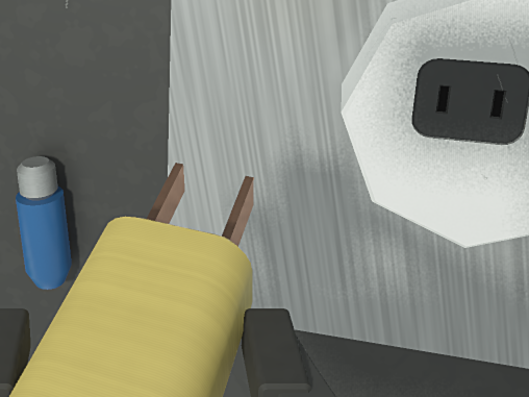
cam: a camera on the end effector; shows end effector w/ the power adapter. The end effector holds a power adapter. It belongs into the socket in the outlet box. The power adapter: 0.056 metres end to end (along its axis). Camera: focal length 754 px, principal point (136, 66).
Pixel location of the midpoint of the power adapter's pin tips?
(214, 182)

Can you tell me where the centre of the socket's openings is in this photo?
(470, 102)

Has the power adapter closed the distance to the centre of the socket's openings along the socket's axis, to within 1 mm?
No

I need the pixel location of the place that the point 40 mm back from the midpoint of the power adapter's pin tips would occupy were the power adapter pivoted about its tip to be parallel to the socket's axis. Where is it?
(164, 317)

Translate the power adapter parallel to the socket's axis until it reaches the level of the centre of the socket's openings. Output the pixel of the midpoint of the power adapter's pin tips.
(258, 63)

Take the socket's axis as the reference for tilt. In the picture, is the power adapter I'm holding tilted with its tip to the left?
No

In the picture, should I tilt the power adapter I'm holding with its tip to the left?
Yes

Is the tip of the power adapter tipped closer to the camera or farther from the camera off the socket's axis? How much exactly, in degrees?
Closer, 15°

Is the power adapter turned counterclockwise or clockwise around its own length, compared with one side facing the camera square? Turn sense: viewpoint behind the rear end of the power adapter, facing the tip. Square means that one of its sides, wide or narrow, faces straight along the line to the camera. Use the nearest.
Counterclockwise

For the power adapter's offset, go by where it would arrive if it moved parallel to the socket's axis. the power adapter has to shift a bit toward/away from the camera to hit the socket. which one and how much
away, 12.8 mm

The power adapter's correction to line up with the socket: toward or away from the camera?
Away

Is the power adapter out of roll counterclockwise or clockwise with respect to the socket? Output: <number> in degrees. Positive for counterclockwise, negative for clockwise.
0
